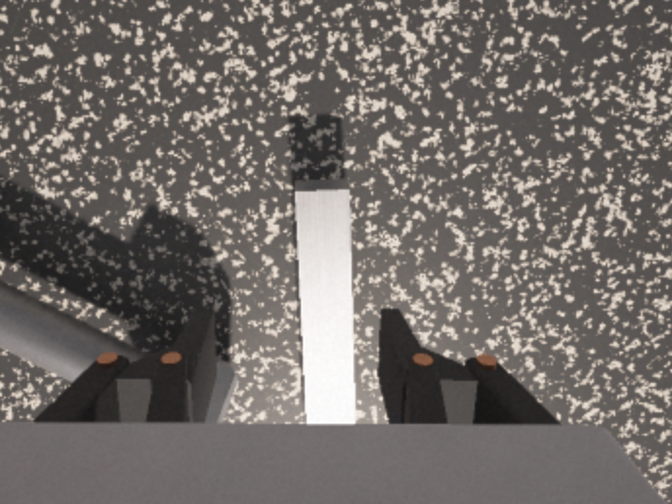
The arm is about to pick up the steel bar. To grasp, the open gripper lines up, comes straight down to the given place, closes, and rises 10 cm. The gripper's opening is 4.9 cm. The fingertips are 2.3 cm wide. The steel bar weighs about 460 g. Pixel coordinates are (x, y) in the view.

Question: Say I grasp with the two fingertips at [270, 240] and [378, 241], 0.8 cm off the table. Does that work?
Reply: Yes
